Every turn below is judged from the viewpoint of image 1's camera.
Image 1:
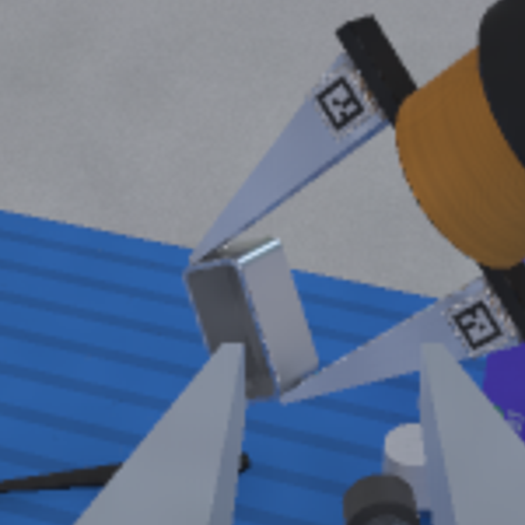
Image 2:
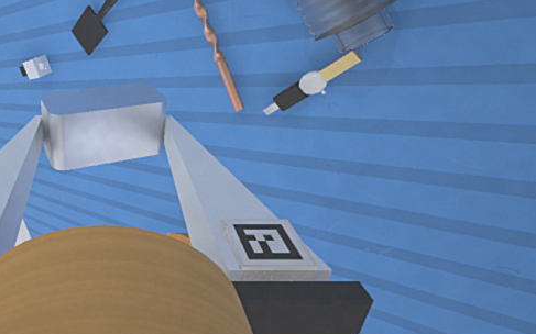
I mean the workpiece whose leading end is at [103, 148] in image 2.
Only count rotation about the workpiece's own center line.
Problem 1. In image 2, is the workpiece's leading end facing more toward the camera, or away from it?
Away

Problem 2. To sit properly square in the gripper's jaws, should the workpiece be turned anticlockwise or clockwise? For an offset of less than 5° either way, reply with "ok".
Anticlockwise

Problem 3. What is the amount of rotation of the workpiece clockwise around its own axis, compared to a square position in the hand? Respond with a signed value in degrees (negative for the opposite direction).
19
